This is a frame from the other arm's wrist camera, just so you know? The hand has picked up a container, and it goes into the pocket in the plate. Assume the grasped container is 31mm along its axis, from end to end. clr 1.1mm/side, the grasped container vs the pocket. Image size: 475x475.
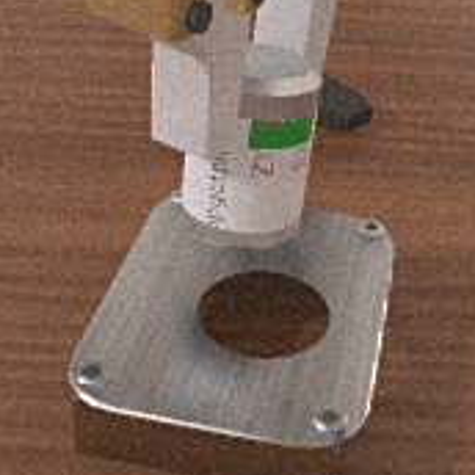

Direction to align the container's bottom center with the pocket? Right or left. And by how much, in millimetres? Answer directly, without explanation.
6 mm right
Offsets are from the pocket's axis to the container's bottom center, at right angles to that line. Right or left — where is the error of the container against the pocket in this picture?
Left
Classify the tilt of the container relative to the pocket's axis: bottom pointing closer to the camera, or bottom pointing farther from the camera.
Closer
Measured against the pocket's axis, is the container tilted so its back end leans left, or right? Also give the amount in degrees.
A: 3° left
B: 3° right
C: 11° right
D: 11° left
B
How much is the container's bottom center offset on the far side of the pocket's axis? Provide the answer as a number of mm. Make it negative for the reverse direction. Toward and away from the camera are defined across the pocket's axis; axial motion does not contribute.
10
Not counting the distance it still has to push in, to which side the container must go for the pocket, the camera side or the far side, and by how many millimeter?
To the camera side, 10 mm.
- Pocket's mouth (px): (264, 312)
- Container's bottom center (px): (238, 226)
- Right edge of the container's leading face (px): (286, 232)
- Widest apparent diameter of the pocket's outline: 133 px
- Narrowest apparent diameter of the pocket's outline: 87 px
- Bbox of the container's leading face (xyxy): [190, 203, 286, 251]
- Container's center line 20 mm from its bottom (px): (252, 123)
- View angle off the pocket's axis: 50°
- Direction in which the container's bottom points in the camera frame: [-0.14, 0.91, 0.40]
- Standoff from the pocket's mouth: 11 mm
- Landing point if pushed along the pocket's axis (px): (235, 274)
